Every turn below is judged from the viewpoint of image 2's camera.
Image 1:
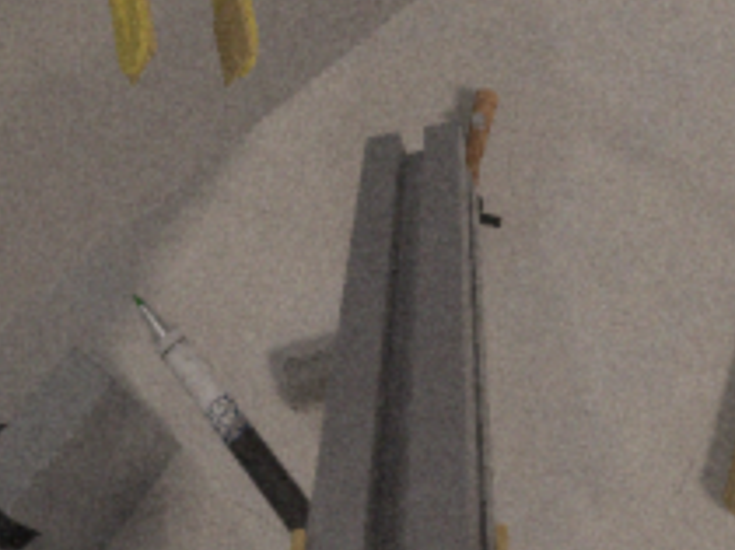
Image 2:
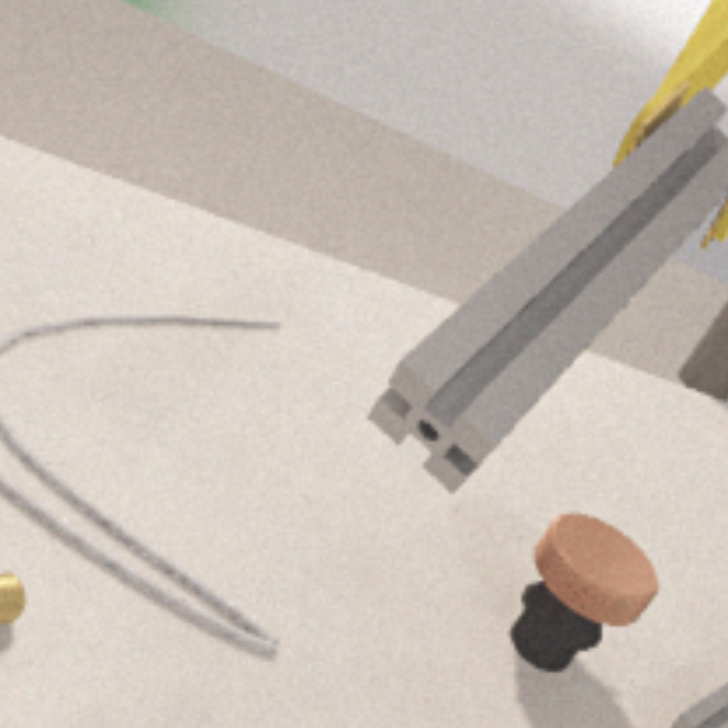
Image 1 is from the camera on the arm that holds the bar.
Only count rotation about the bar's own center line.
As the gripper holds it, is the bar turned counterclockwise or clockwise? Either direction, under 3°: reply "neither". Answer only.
clockwise

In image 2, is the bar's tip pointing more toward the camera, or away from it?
toward

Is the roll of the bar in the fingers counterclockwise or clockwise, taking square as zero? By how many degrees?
clockwise, 11°

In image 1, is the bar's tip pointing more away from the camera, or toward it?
away
